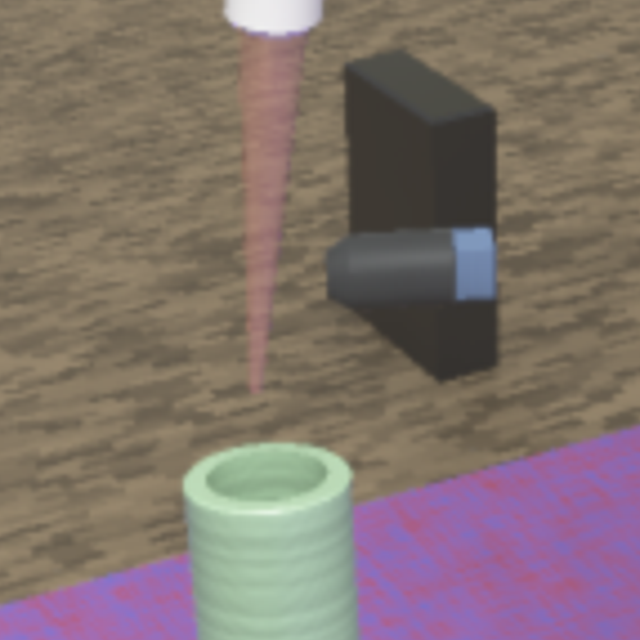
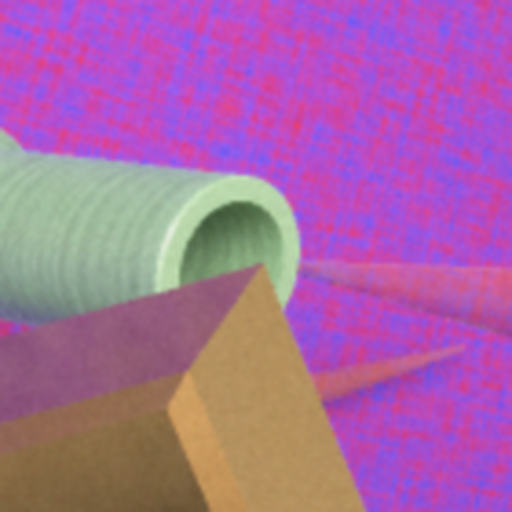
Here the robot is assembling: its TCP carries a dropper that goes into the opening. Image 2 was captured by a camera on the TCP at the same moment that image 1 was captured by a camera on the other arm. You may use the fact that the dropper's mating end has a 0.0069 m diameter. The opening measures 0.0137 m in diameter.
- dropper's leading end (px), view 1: x=255, y=391
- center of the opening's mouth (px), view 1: x=266, y=475
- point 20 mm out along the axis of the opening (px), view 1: x=254, y=305
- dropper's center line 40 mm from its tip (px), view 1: x=271, y=45
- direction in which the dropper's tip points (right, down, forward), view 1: [-0.04, 0.79, 0.62]
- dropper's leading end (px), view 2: x=302, y=267
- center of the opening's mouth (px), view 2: x=233, y=266
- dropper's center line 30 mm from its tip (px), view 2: x=477, y=296
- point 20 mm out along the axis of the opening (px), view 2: x=370, y=286
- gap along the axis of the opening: 10.4 mm
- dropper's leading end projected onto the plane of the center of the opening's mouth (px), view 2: x=232, y=257
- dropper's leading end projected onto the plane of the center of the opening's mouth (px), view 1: x=261, y=478
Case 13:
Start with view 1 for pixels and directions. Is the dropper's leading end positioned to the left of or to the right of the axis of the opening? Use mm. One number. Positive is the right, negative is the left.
-0.6
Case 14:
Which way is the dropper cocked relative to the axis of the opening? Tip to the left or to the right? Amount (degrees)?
left, 6°
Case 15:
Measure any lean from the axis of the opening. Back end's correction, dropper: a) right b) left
b
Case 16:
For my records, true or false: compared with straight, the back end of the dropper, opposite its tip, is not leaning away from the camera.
True
